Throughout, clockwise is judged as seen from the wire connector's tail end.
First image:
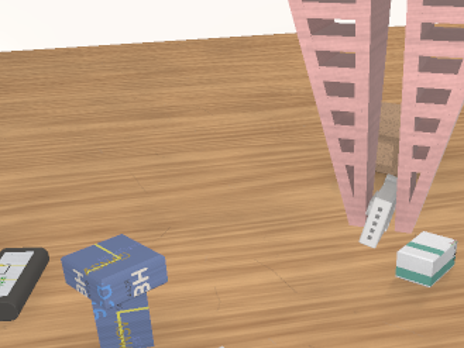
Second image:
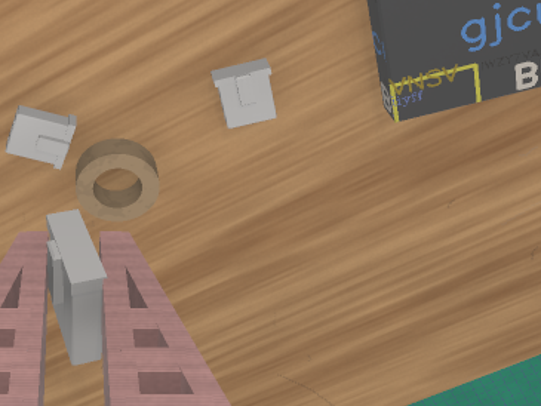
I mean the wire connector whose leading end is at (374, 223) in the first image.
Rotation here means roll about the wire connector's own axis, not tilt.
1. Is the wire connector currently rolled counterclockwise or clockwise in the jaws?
Counterclockwise

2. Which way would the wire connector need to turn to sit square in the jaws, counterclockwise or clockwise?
Clockwise
